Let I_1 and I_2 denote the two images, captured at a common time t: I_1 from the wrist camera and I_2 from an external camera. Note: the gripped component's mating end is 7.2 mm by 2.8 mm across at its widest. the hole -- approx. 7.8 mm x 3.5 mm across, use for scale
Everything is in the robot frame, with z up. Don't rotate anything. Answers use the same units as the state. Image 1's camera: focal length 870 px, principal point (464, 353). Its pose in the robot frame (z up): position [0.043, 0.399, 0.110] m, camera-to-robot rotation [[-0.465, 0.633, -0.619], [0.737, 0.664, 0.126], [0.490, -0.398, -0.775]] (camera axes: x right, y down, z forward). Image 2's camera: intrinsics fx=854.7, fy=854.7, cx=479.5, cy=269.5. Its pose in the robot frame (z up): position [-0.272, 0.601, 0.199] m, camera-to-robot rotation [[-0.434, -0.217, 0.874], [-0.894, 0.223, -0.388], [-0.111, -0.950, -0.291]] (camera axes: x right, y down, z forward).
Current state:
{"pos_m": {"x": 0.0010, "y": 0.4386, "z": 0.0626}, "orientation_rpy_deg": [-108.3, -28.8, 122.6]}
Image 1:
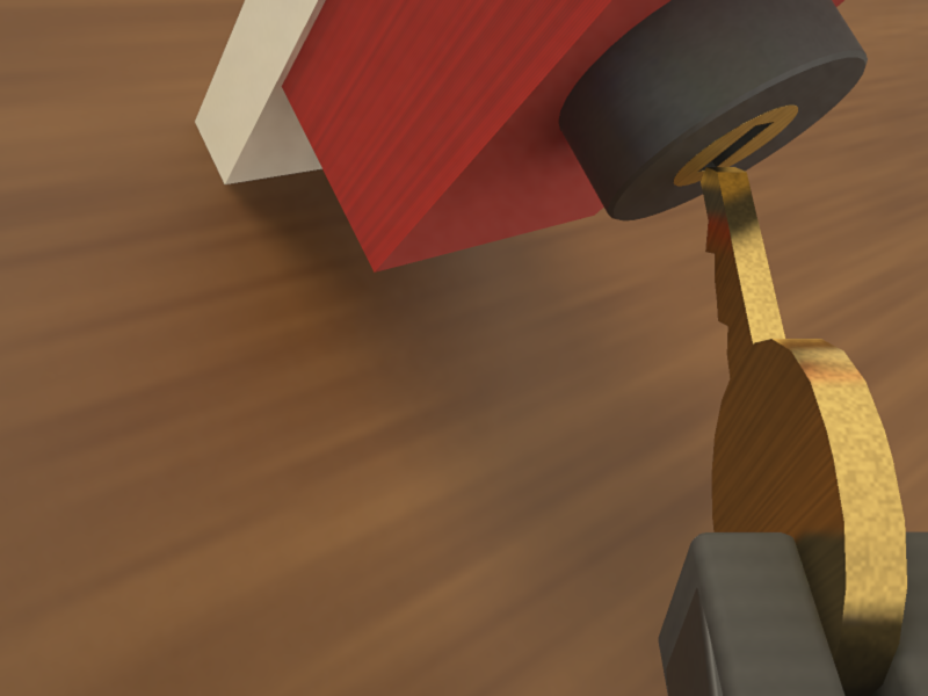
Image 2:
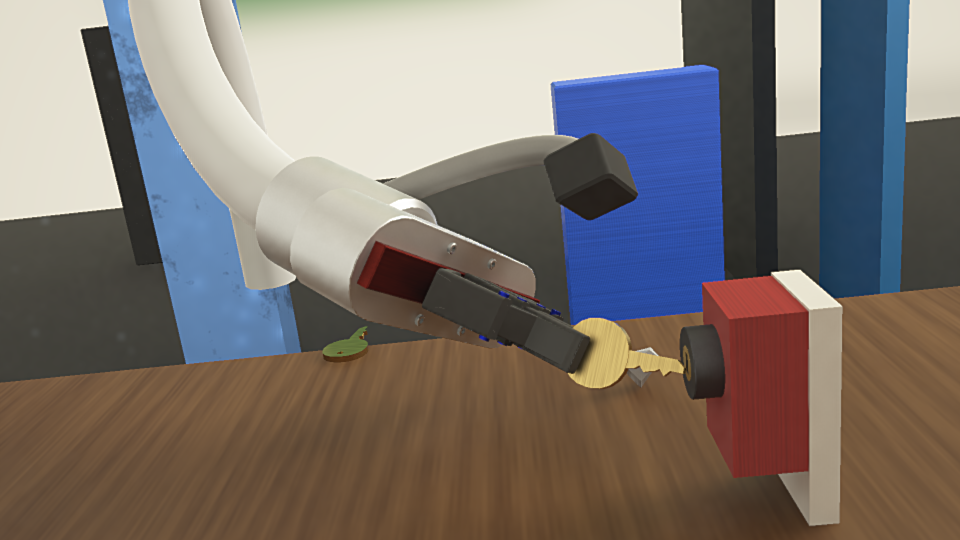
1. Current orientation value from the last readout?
[-108.3, -28.8, 122.6]
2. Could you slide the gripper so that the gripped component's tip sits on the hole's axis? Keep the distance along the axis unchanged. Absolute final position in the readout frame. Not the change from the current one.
{"x": 0.0010, "y": 0.4386, "z": 0.0657}
